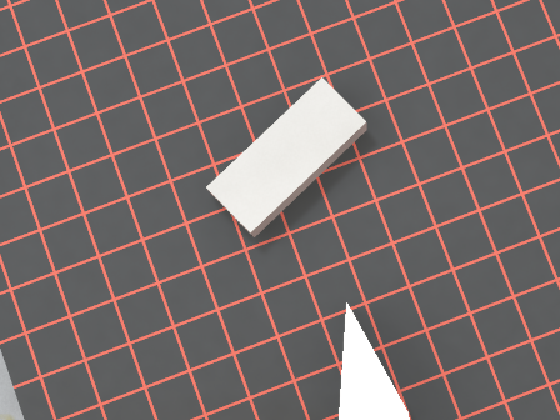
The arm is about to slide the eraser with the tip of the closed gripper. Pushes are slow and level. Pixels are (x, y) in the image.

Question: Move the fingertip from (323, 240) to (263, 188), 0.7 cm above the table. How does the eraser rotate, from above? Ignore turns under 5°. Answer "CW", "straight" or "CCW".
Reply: CW
